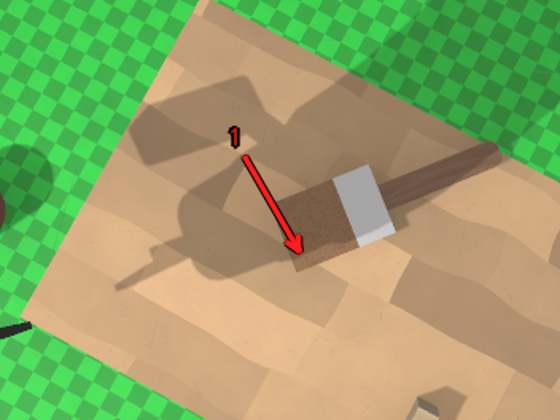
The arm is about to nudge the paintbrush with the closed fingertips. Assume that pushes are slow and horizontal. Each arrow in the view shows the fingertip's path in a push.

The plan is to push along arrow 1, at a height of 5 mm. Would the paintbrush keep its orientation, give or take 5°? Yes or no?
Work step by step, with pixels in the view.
The push goes from [245, 157] to [299, 250].
In the view, it goes mostly down.
The center of mass is at [372, 202].
The push's line passes left of the center of mass.
Pushing down, left of the center of mass, turns it counterclockwise.
Answer: No
